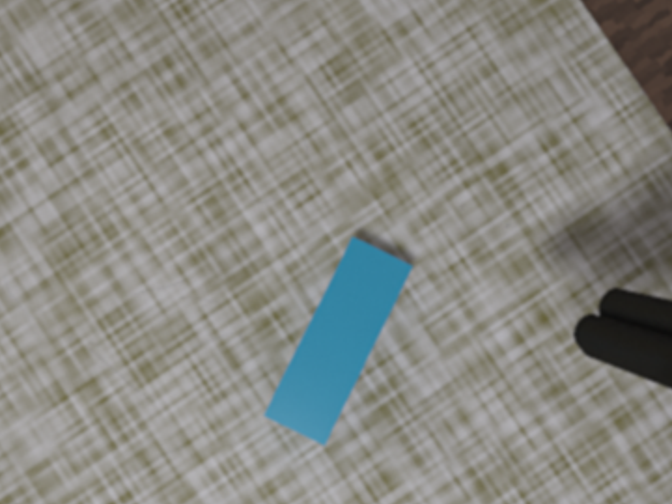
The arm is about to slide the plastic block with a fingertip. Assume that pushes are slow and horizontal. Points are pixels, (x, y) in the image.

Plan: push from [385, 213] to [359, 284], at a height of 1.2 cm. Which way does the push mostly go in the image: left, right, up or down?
down

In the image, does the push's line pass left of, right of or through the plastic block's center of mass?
Through it

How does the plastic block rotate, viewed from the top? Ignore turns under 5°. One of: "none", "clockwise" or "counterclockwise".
none
